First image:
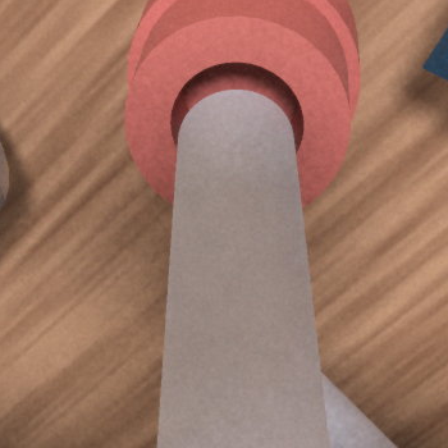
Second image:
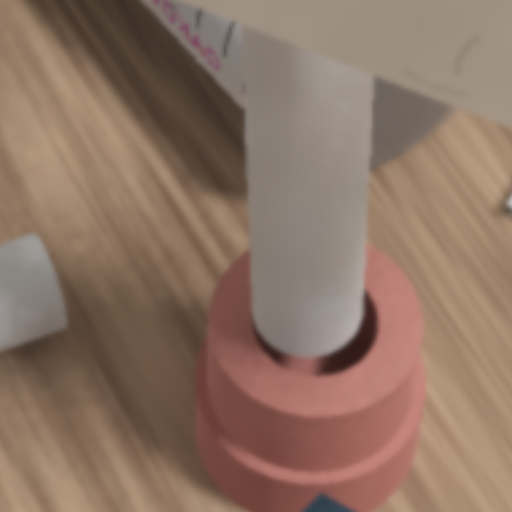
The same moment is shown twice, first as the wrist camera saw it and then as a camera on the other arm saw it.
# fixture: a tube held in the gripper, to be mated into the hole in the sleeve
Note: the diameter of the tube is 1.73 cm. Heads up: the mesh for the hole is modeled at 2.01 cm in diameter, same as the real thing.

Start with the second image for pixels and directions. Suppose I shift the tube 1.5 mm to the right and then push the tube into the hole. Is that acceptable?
Not yet. Swing the tube's tail end 2.0 deg to the right and 3.4 deg away from the viewer, pivoting on its tip. Then make that move, and guide it straight in.
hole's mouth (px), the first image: (237, 125)
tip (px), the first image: (236, 143)
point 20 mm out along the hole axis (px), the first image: (228, 183)
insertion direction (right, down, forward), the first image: [0.05, -0.50, 0.87]
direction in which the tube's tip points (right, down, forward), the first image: [-0.01, -0.52, 0.86]
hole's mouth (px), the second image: (315, 320)
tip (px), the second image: (307, 307)
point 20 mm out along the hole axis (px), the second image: (321, 250)
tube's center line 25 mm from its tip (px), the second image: (307, 225)
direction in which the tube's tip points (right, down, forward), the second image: [0.02, 0.60, 0.80]
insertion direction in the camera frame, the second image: [-0.02, 0.64, 0.77]
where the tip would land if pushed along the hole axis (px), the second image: (306, 318)
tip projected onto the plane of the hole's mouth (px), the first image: (237, 134)
